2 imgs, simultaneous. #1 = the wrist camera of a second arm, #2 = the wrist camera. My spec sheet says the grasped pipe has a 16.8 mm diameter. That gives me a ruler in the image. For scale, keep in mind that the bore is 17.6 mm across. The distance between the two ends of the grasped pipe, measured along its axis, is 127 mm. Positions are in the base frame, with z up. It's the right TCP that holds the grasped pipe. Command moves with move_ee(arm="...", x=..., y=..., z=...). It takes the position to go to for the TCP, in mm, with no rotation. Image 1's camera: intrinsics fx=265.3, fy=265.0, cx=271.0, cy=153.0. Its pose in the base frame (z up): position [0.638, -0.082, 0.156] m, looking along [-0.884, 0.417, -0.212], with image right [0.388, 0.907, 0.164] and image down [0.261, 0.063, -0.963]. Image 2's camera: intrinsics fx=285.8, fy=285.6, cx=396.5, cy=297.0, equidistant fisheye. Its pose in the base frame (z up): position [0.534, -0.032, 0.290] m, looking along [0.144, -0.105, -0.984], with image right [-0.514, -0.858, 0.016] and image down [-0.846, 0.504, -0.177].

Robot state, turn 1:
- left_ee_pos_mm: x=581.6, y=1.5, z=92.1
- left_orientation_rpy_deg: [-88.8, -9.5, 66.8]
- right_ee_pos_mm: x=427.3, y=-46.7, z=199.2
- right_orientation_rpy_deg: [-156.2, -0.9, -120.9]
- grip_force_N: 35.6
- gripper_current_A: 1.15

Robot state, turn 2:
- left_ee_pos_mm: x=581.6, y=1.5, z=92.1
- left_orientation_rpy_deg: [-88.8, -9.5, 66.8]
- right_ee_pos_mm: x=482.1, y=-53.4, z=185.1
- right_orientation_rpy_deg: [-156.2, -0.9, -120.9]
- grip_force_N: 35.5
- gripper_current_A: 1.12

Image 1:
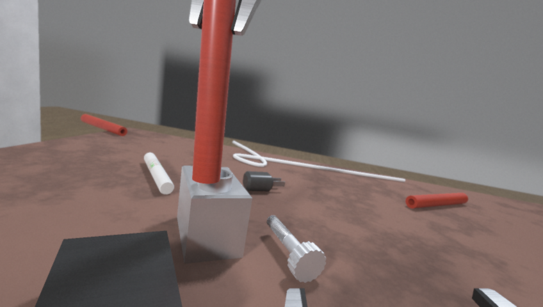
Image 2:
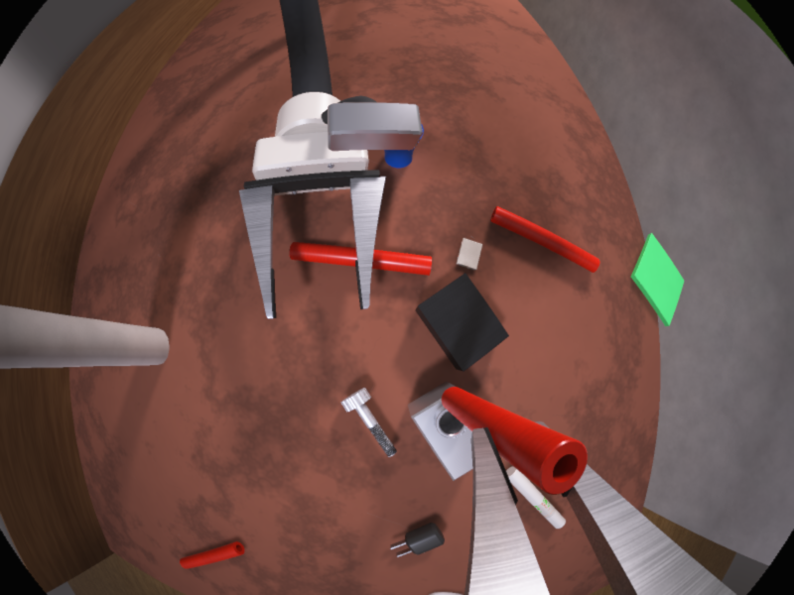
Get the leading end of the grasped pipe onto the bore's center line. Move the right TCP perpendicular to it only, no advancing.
move_ee(arm="right", x=467.6, y=-44.1, z=185.1)
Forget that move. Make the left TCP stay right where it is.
move_ee(arm="left", x=581.6, y=1.5, z=92.1)
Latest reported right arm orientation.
[-156.2, -0.9, -120.9]
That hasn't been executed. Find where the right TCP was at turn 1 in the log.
x=427.3, y=-46.7, z=199.2
